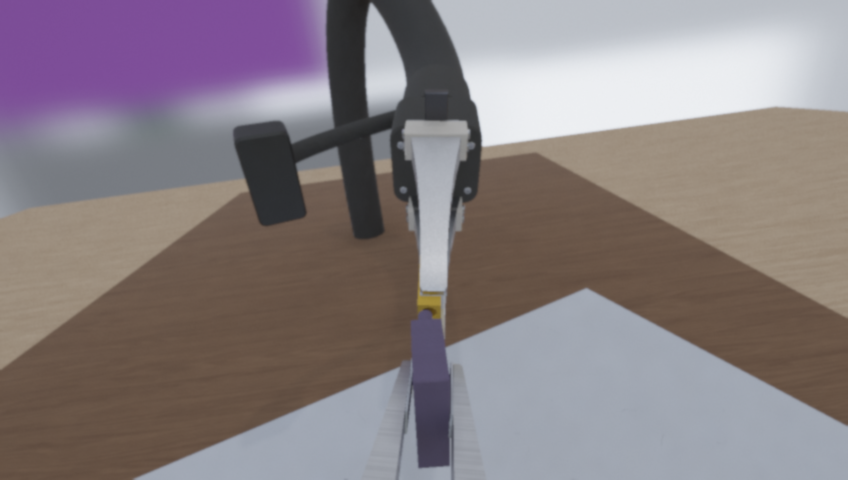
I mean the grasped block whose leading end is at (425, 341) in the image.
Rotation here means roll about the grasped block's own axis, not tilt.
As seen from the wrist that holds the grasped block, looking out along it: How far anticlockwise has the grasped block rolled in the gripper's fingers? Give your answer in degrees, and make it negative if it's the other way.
4
